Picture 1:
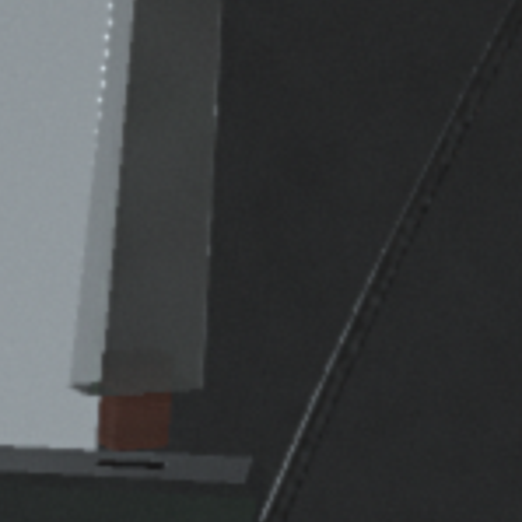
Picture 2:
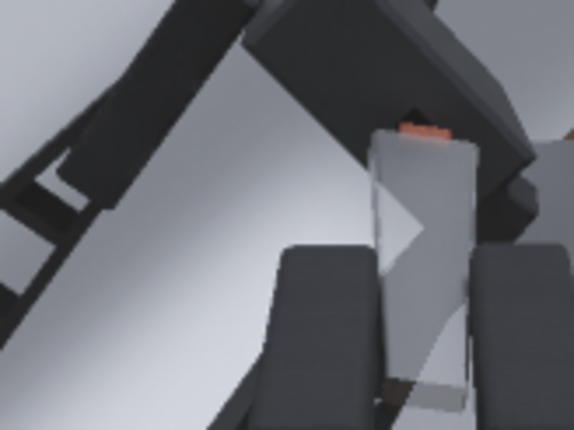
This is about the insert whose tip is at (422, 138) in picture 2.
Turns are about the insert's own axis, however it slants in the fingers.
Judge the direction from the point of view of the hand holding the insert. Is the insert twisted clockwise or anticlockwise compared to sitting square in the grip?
clockwise
